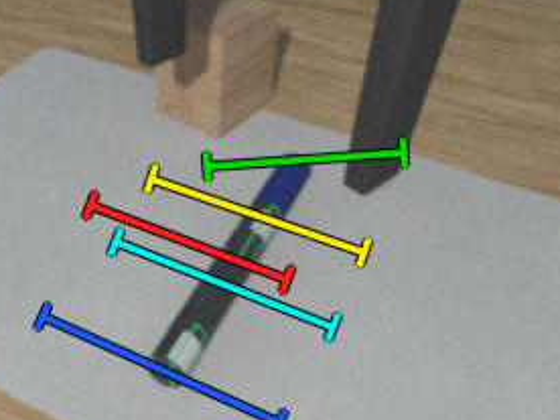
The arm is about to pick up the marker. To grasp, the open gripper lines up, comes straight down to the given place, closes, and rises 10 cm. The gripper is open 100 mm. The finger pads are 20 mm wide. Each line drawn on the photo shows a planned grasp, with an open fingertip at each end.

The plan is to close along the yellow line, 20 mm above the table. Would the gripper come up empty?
Yes.
